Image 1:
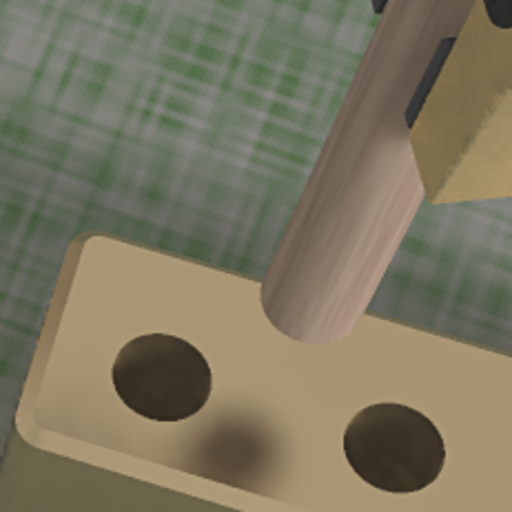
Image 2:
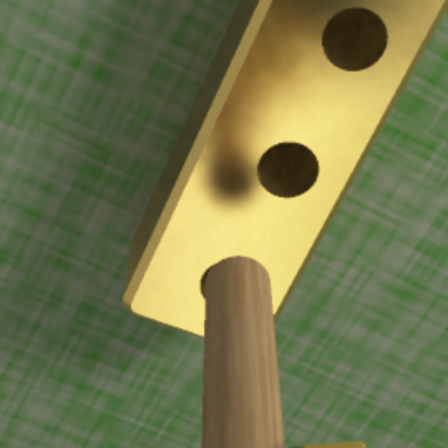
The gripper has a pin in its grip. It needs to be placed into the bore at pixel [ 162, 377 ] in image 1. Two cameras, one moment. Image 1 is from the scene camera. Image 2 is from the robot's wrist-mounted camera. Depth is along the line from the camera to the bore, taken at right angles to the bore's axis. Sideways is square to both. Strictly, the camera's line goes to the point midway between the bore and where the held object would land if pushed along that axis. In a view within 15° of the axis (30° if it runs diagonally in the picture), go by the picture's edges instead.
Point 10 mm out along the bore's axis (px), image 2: (230, 311)
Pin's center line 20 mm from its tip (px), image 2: (239, 342)
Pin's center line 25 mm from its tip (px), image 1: (359, 199)
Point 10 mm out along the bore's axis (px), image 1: (177, 341)
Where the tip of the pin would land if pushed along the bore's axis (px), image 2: (235, 229)
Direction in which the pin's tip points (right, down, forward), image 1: [0.01, 0.46, 0.89]
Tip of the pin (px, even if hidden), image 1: (309, 303)
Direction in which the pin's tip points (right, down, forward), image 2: [-0.05, -0.47, 0.88]
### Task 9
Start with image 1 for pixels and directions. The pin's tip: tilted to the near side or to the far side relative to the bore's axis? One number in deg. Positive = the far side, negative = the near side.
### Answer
0
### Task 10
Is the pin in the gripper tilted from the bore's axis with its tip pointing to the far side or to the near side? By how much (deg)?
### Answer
0°
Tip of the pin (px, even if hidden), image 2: (237, 281)
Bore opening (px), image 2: (229, 285)
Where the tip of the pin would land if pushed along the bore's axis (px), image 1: (272, 379)
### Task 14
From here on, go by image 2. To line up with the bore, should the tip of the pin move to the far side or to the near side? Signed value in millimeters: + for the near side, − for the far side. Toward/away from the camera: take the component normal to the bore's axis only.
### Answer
-14.0
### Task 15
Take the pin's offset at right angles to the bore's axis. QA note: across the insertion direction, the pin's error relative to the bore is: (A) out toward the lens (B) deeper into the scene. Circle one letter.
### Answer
A
